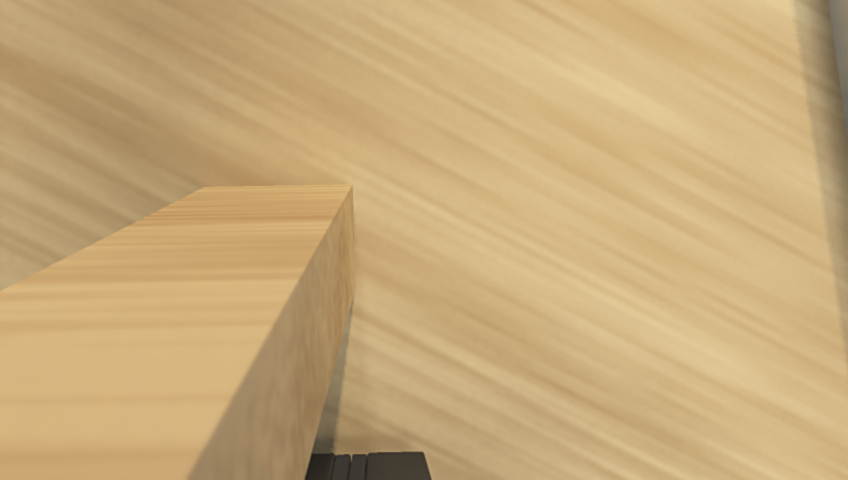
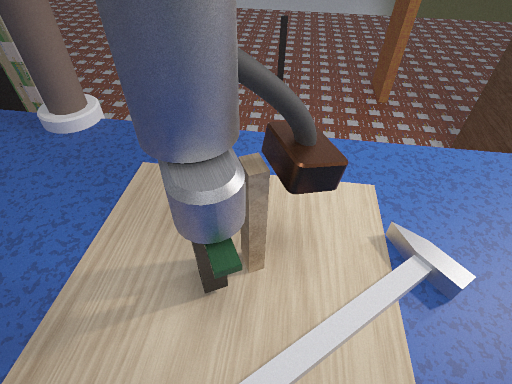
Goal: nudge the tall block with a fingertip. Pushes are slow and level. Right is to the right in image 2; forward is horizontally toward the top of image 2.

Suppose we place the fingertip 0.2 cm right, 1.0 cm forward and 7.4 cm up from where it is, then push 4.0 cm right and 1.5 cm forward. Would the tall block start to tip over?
Yes

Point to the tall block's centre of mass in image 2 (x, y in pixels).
(253, 220)
